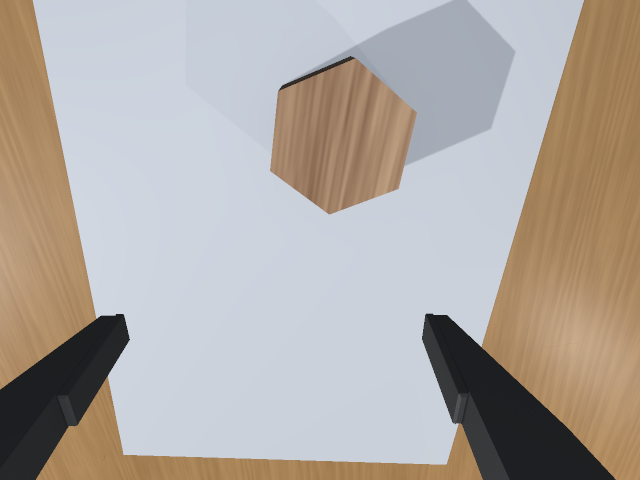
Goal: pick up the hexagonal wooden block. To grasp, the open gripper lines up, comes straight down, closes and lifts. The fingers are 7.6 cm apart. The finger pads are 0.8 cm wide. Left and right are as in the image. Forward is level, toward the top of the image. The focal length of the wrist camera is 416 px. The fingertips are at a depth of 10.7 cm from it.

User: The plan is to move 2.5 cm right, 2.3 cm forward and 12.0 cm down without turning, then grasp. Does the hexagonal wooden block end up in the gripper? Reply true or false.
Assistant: true

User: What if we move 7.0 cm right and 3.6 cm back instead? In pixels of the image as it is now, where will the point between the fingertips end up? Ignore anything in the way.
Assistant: (517, 421)

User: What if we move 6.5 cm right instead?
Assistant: (526, 323)

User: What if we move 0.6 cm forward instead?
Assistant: (275, 308)

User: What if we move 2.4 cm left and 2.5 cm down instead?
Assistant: (203, 277)
